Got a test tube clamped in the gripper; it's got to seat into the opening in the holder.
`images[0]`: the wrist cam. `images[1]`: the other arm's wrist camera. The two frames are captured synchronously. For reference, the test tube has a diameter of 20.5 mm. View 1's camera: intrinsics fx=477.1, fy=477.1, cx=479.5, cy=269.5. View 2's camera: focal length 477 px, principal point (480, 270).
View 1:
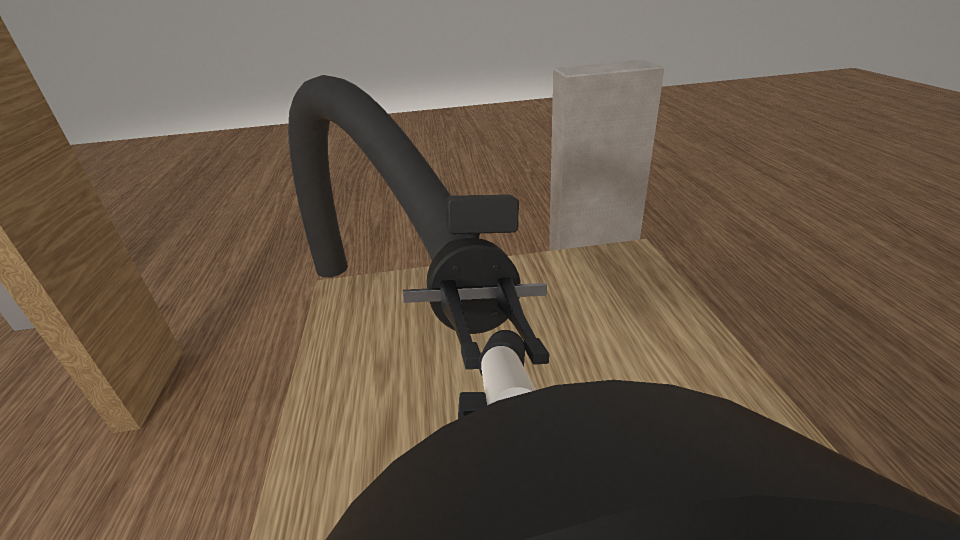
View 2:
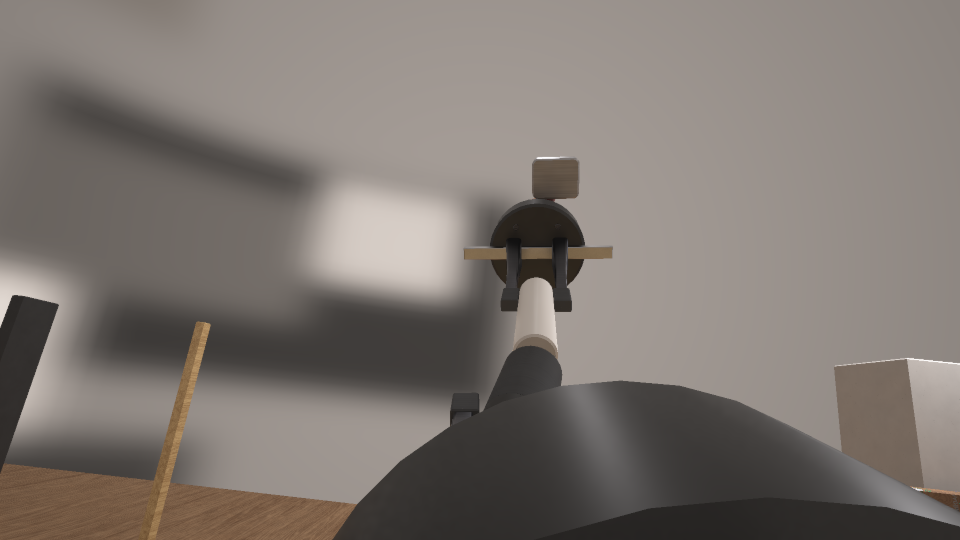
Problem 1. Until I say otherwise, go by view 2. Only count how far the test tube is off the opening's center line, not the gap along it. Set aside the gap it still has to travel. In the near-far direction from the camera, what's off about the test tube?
It's too near the camera.
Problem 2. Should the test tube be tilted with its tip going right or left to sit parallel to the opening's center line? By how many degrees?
Left, 7°
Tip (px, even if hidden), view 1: (500, 364)
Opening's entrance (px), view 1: (501, 364)
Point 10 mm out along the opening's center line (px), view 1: (499, 368)
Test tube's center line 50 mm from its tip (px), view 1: (508, 389)
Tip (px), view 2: (535, 355)
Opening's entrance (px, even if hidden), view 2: (532, 372)
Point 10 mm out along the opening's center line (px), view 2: (535, 361)
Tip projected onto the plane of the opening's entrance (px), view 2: (531, 367)
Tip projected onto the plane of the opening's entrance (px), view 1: (502, 360)
